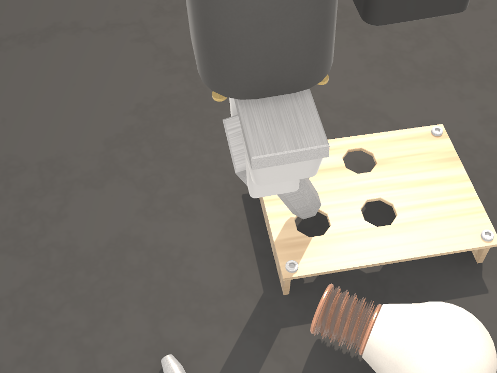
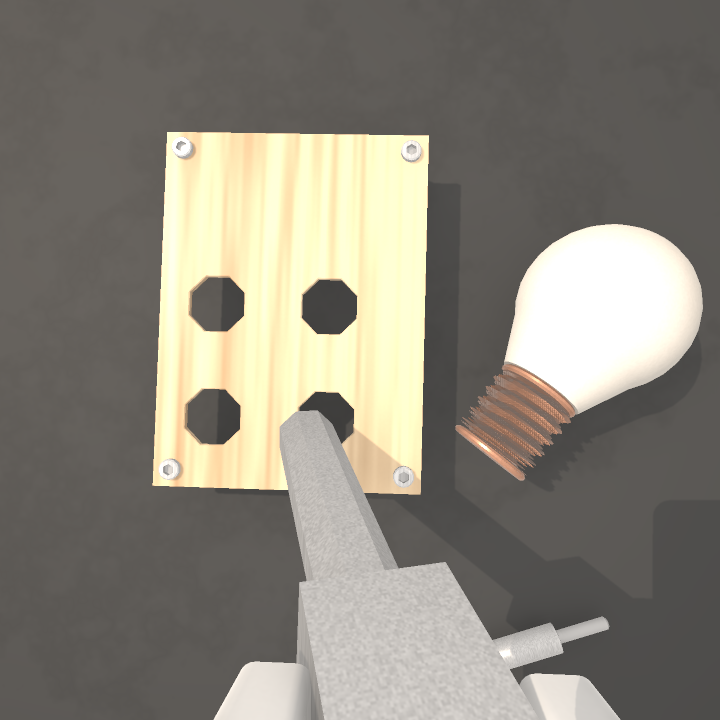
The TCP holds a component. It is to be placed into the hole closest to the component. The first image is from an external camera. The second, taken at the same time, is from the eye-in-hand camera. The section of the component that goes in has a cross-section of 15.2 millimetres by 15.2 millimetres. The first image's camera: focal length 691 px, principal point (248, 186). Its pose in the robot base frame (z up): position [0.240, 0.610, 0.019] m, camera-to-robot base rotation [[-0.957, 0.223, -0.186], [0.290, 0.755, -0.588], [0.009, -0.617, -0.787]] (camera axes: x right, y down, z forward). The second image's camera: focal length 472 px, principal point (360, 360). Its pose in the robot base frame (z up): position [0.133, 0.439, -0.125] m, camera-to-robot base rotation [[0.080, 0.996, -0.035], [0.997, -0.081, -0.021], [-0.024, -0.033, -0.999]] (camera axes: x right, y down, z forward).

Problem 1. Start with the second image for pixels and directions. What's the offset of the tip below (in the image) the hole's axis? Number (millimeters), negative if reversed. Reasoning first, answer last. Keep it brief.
Tip at (305, 433), hole at (325, 420)
Gap along the axis ≈ 9.8 mm
Pushed straight in, it lands at (309, 429)
Its miss has a component of 9.6 px down in the image
Scale that way ≈ 3.21 px/mm
Offset = 9.6 / 3.21 = 3.0 mm
So: 3.0

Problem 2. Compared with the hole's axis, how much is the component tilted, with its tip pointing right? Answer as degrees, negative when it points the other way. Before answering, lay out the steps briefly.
Tip at (305, 433)
50 mm back along its center line: (343, 550)
If it were straight, that would be at (268, 466)
The difference has a component of 72.1 px right
At about 5.24 px/mm, that's 72.1 / 5.24 = 13.8 mm
Its tail end leans asin(13.8 / 50) = 16° that way, so its tip points left
So: -16

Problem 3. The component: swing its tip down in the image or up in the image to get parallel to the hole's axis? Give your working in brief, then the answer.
Tip at (305, 433)
50 mm back along its center line: (343, 550)
If it were straight, that would be at (268, 466)
The difference has a component of 90.5 px down in the image
At about 5.3 px/mm, that's 90.5 / 5.3 = 17.1 mm
Its tail end leans asin(17.1 / 50) = 20° that way, so its tip points up in the image
So: Down

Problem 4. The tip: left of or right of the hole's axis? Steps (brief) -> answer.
Tip at (305, 433), hole at (325, 420)
Gap along the axis ≈ 9.8 mm
Pushed straight in, it lands at (309, 429)
Its miss has a component of 15.8 px left
Scale that way ≈ 3.19 px/mm
Offset = 15.8 / 3.19 = 5.0 mm
So: Left
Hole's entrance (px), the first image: (312, 222)
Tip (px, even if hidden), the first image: (305, 204)
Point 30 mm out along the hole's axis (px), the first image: (317, 186)
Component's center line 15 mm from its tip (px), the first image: (299, 195)
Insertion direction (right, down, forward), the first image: [-0.01, 0.62, 0.79]
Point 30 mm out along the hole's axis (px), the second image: (314, 431)
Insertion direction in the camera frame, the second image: [0.02, 0.03, 1.00]
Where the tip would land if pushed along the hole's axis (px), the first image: (304, 215)

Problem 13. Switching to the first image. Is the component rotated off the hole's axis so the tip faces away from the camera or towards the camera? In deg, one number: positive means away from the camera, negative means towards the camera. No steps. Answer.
23

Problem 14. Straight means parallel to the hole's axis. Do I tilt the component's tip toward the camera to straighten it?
Yes.
